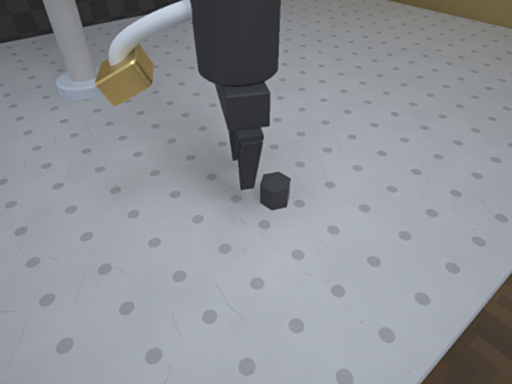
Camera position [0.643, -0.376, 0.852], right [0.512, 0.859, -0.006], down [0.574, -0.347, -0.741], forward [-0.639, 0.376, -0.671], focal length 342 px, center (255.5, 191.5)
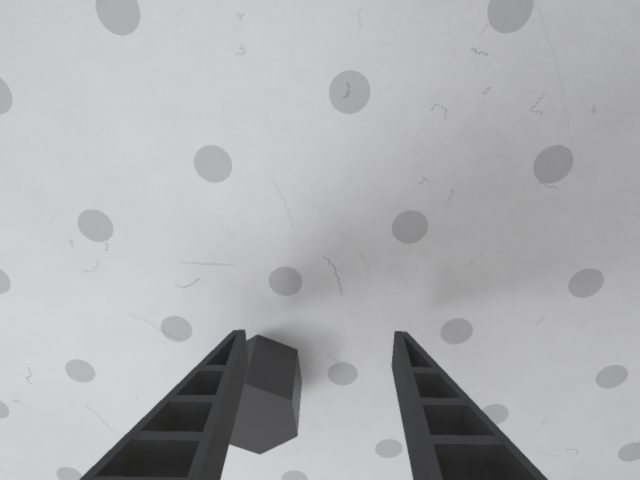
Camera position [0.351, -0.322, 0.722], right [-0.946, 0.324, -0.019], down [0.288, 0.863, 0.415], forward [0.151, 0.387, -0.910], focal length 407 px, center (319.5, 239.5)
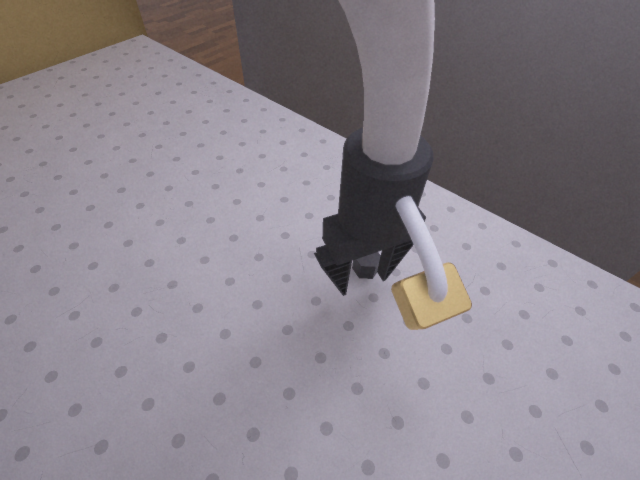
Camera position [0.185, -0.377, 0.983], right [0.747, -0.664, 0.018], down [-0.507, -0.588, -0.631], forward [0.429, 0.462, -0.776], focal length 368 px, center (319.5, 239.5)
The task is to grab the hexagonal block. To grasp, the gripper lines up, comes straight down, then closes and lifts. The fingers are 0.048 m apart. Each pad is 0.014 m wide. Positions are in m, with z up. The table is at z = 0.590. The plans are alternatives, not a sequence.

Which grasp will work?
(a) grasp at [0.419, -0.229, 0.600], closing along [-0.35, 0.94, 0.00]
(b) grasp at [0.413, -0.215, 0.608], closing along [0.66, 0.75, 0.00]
(b)

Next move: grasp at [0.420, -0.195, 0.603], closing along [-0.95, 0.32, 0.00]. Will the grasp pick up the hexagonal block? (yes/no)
no

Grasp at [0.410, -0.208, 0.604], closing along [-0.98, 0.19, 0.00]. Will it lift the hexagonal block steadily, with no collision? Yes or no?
Yes

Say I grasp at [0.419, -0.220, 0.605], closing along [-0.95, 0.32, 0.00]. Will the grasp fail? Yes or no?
No

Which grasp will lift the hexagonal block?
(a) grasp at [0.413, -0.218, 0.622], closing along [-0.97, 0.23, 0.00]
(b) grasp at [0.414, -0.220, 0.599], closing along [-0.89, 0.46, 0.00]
(b)

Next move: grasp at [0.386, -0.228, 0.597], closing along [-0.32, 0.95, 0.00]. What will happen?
The fingers miss it, and close on air.

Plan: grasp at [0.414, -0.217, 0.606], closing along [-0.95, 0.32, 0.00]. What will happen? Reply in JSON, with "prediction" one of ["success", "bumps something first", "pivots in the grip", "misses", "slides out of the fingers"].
{"prediction": "success"}

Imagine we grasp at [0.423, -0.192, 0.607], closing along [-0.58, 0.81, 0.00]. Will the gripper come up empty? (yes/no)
yes

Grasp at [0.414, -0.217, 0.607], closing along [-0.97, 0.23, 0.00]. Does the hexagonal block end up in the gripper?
Yes
